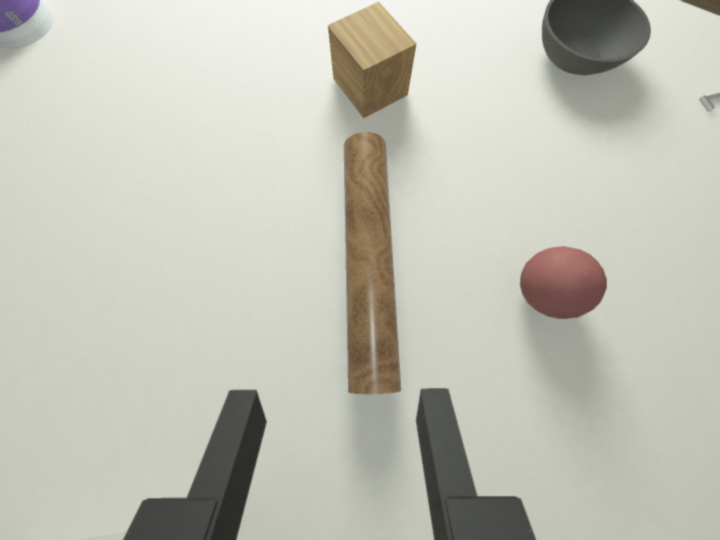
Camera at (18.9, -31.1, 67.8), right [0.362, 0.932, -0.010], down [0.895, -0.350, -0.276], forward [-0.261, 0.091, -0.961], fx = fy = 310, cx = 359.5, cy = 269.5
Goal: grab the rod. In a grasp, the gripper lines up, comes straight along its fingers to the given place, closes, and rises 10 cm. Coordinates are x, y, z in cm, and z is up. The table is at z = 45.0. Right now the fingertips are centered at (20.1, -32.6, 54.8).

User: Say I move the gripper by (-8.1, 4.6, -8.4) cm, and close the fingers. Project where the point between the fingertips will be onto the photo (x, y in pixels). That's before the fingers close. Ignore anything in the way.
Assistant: (369, 252)

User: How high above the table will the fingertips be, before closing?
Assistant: 1.4 cm

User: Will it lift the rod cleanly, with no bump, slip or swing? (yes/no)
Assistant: yes
